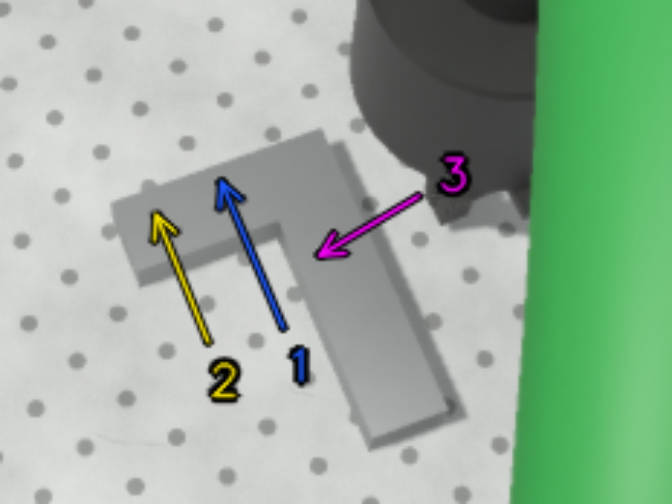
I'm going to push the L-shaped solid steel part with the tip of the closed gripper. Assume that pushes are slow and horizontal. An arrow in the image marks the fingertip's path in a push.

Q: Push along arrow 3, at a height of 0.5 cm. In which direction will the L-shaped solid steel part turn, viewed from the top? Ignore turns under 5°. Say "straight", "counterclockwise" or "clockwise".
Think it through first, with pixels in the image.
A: The push goes from (419, 196) to (320, 255).
In the image, it goes mostly left.
The center of mass is at (296, 265).
The push's line passes through the center of mass.
Pushing left, through the center of mass, slides it with almost no turn.
Answer: straight
